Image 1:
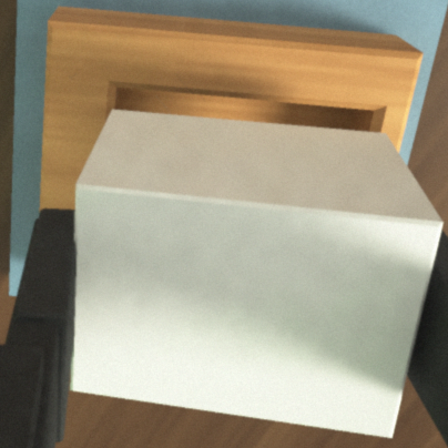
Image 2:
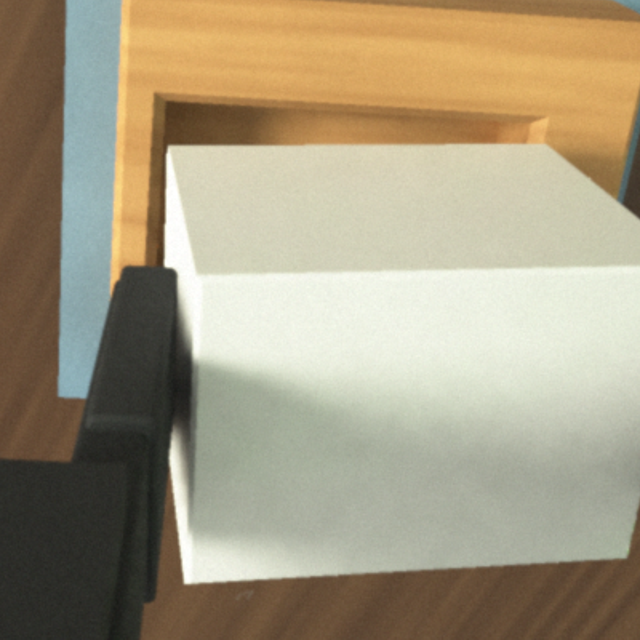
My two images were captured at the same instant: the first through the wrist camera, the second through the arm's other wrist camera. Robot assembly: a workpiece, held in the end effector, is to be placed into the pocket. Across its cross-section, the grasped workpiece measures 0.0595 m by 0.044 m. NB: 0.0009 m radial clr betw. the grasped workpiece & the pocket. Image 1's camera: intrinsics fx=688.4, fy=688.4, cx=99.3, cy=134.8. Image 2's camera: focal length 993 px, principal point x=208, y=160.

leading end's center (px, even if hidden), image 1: x=234, y=208
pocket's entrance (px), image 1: x=231, y=188
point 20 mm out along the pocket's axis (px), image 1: x=241, y=227
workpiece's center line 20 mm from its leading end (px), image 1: x=236, y=251
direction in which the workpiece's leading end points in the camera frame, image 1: [0.17, -0.34, 0.92]
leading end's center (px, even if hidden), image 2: x=347, y=270
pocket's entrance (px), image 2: x=335, y=241
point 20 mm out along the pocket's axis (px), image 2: x=353, y=297
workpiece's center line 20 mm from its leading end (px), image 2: x=381, y=335
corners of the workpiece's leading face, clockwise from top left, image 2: x=171, y=148, x=539, y=146, x=501, y=377, x=165, y=388
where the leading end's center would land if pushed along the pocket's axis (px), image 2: x=338, y=241
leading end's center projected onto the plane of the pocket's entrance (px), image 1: x=229, y=188
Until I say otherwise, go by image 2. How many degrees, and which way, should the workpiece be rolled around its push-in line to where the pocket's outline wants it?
2° clockwise.
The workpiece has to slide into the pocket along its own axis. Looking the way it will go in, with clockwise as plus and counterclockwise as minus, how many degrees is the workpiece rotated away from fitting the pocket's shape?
-2°
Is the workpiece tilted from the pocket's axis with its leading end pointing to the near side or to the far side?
near side
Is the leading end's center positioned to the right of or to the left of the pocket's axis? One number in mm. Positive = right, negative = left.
0.4
